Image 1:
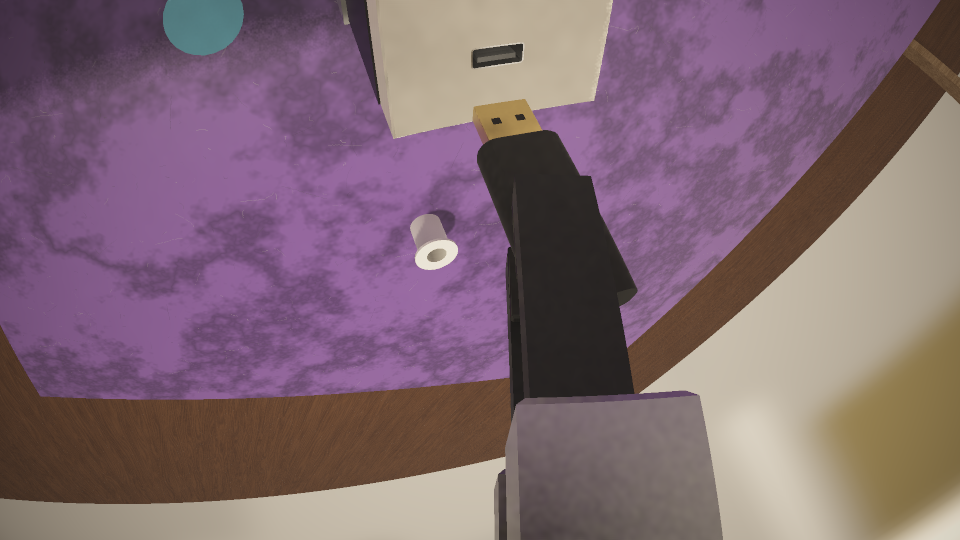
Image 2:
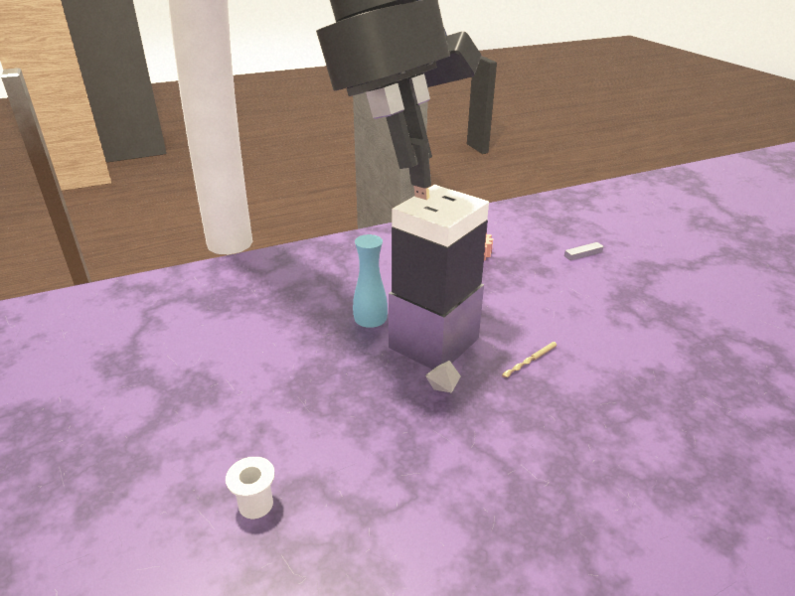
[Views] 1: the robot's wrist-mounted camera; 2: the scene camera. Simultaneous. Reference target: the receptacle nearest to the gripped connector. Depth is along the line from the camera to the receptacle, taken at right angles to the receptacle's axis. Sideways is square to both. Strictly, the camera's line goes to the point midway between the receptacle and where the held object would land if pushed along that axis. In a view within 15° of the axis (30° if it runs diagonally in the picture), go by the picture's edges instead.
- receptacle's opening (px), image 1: x=498, y=55
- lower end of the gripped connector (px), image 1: x=498, y=109
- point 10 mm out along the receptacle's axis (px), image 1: x=515, y=75
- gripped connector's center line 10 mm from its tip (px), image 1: x=514, y=140
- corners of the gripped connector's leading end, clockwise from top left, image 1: x=473, y=105, x=525, y=97, x=522, y=112, x=472, y=120
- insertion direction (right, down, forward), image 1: [-0.34, -0.76, 0.55]
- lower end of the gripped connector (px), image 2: x=422, y=197
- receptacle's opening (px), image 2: x=431, y=209
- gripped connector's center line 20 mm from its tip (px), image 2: x=420, y=175
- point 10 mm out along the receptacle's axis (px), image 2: x=431, y=198
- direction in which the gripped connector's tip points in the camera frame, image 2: [0.12, 0.76, 0.64]
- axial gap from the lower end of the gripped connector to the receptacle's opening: 12 mm
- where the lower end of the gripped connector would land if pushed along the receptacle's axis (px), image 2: x=422, y=210
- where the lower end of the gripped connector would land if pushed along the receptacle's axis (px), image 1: x=480, y=83
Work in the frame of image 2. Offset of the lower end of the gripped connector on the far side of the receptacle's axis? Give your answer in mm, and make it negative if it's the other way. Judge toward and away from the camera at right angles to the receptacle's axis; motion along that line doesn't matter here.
-3
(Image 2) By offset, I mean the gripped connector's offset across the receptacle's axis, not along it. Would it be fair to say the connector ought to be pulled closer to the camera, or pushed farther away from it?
pushed
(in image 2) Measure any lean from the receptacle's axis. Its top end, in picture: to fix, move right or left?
right
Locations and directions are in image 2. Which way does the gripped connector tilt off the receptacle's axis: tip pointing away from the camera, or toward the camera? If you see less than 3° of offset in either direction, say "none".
away
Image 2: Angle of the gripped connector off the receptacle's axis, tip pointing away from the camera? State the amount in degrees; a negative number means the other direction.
6
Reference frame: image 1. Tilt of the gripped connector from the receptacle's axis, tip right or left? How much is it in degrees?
7° right
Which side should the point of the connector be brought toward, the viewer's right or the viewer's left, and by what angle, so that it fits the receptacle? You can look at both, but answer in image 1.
The viewer's left, 7°
